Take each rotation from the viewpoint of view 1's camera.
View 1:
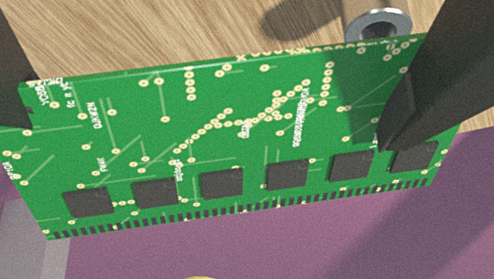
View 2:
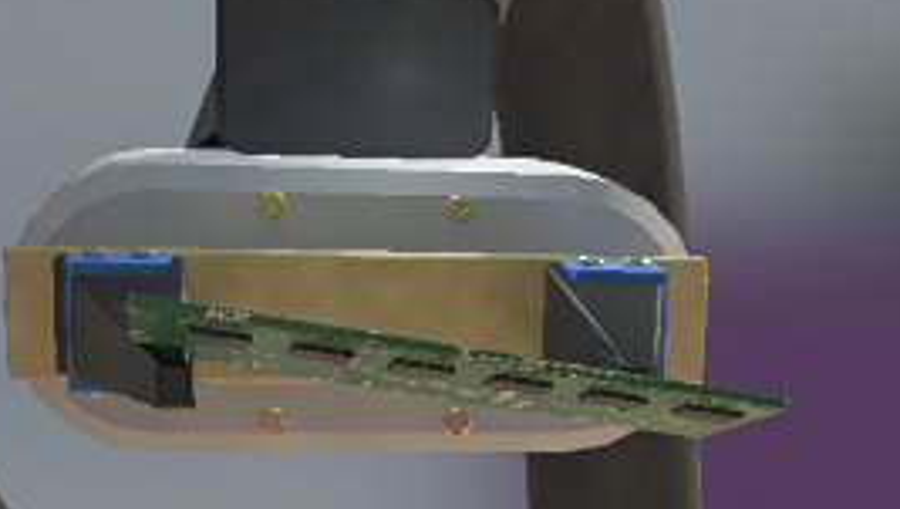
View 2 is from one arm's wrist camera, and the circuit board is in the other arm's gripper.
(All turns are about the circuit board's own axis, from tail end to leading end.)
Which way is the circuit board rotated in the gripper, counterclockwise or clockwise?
counterclockwise
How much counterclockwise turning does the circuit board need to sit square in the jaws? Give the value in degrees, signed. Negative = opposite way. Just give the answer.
-8.4
